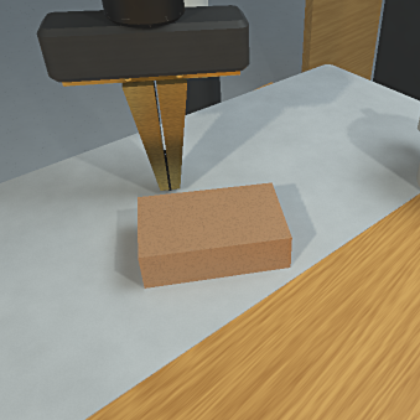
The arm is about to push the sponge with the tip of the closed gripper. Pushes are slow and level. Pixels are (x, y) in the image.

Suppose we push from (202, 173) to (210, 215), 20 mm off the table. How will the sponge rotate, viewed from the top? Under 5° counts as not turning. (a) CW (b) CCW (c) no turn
c
